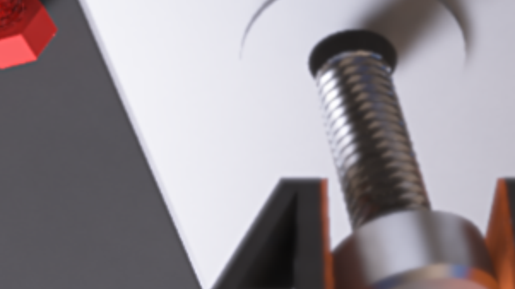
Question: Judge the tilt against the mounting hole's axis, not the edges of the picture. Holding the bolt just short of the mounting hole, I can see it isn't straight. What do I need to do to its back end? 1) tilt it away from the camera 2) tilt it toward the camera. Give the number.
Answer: 2
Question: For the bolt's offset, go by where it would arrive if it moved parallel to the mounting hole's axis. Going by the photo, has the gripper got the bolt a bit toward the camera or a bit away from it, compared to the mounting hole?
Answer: A bit away from the camera, 1 mm.
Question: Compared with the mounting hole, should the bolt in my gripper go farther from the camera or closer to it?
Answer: It should go closer to the camera.
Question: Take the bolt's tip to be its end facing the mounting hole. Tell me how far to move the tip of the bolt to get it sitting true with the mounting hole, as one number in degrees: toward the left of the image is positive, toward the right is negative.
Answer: -8.9°
